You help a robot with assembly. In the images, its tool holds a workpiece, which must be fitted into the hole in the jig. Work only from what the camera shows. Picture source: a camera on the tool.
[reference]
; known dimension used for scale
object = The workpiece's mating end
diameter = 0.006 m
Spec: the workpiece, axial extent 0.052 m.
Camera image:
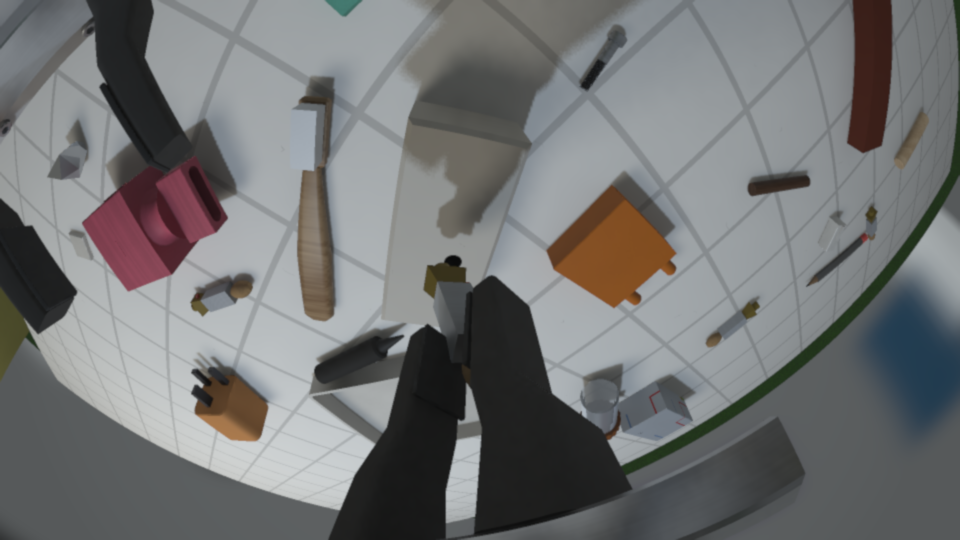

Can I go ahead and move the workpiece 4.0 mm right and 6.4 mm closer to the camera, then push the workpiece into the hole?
No. That move goes the wrong way. Swing the workpiece's back end 11 deg left and 12 deg farther from the camera, pivoting on its tip. Move the workpiece 4.0 mm right and 6.4 mm farther from the camera. Then slide it straight in.
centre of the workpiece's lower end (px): [441, 270]
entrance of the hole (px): [453, 262]
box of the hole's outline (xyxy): [444, 254, 461, 269]
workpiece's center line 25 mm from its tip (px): [460, 316]
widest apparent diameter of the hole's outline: 18 px
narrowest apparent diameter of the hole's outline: 14 px
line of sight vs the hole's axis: 38 deg
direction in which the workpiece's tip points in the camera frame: [-0.29, -0.45, 0.84]
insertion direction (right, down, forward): [-0.09, -0.64, 0.77]
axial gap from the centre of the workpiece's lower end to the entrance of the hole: 12.3 mm
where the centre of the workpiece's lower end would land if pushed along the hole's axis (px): [441, 247]
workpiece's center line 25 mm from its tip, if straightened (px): [441, 332]
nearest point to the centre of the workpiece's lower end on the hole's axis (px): [454, 285]
